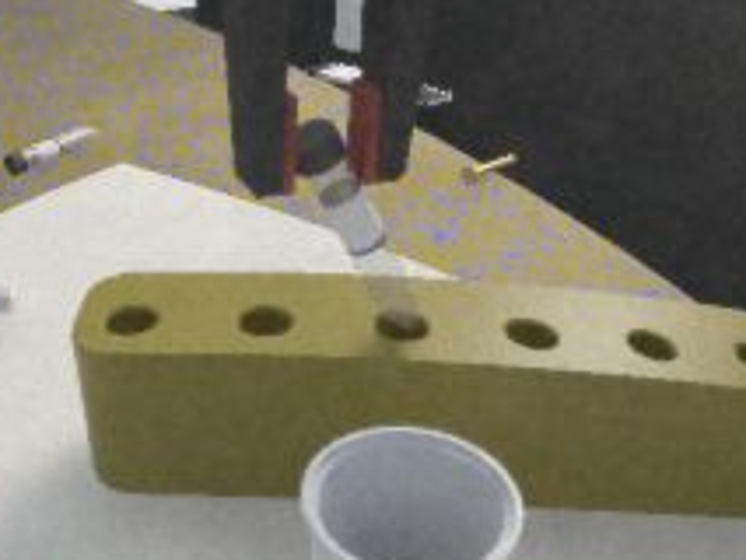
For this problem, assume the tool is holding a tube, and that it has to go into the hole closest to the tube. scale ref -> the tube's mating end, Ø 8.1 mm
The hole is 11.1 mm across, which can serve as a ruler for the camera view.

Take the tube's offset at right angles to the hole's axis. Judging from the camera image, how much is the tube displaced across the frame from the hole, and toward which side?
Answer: 1.9 mm toward the right
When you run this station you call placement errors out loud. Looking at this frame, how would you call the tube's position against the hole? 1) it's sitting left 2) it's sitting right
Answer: 2
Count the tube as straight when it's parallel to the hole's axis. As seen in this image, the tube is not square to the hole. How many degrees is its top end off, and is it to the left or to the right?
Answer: 24.2 degrees, to the left
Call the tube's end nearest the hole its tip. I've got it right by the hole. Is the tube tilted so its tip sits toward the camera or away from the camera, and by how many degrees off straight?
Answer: Tip away from the camera, 17.0°
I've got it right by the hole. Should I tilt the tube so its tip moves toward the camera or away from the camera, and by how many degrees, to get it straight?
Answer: Tip toward the camera, 17.0°
